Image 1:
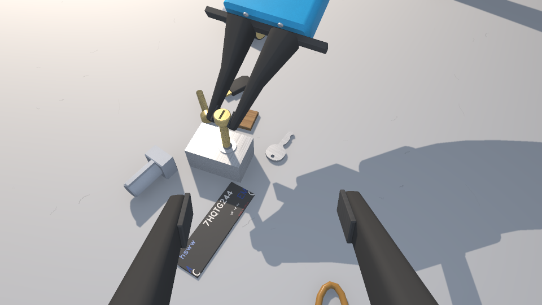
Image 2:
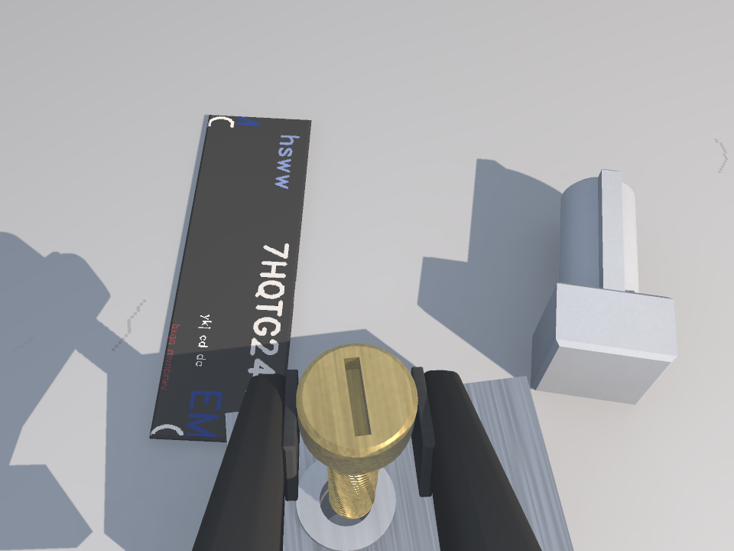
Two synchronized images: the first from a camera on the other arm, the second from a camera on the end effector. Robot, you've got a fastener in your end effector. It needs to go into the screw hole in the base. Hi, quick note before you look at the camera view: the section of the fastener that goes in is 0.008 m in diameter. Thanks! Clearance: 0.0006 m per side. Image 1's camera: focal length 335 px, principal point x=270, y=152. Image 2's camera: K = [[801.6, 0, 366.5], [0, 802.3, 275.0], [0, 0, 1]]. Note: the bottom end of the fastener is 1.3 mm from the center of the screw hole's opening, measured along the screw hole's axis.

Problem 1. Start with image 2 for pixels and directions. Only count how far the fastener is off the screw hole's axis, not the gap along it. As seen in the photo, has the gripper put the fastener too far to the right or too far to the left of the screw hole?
It has put it too far to the right.
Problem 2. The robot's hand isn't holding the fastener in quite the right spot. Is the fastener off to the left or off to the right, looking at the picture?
It's off to the right.
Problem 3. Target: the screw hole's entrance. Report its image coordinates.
x=346, y=499
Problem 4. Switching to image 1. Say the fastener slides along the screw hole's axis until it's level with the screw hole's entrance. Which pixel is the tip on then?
x=226, y=145
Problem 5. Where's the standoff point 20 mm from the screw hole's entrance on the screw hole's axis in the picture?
x=225, y=133
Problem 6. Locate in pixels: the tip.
x=226, y=144
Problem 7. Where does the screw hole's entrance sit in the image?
x=227, y=145
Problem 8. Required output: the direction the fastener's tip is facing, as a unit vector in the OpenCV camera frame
[-0.02, 0.57, 0.82]
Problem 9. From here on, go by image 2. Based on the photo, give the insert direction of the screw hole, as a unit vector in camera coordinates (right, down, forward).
[-0.03, 0.52, 0.85]
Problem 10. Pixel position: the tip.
x=351, y=496
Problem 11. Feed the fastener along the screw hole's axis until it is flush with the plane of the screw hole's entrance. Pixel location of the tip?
x=351, y=498
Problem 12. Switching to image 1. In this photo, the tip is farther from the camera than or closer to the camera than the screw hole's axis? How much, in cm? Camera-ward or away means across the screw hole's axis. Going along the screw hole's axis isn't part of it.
farther, 0.06 cm
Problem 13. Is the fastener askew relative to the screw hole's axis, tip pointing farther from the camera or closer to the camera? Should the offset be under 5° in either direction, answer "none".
none
